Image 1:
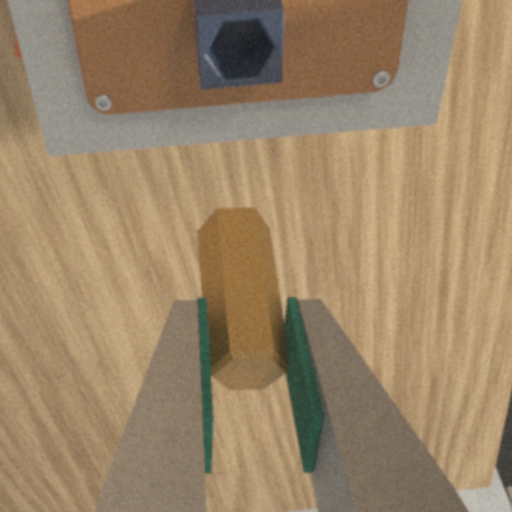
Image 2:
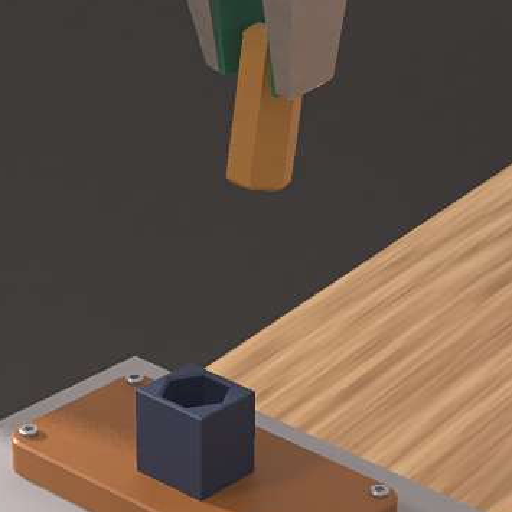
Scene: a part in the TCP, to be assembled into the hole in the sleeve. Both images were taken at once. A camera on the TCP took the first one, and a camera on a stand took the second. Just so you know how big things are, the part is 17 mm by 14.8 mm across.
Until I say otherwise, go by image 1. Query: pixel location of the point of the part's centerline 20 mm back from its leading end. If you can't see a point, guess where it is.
(240, 295)
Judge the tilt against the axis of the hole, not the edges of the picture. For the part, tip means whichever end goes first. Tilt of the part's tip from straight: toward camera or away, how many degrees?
Toward, 9.6°
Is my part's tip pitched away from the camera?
No.
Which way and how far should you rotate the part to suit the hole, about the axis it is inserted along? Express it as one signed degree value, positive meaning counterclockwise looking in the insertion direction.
+4.4°
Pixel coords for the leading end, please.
(233, 226)
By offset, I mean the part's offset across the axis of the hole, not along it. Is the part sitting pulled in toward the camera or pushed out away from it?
Pushed out away from the camera, 15 mm.
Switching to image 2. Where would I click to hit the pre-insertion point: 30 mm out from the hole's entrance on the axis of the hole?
(195, 286)
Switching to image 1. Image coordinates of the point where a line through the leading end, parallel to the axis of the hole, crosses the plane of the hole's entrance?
(219, 107)
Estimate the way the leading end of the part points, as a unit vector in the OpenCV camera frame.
[-0.04, -0.82, 0.57]
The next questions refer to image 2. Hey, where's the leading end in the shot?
(258, 183)
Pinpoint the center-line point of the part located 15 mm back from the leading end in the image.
(265, 126)
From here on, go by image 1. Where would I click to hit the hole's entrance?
(240, 52)
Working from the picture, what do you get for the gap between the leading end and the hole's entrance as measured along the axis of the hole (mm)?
56
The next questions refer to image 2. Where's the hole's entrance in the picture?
(195, 389)
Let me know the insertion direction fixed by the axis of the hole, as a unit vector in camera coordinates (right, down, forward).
[-0.05, 0.89, 0.45]
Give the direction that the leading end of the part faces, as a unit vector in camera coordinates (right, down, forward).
[-0.14, 0.94, 0.32]
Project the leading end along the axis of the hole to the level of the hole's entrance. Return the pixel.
(255, 376)
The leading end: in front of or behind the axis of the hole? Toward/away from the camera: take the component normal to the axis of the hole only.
behind
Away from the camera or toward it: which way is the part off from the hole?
away
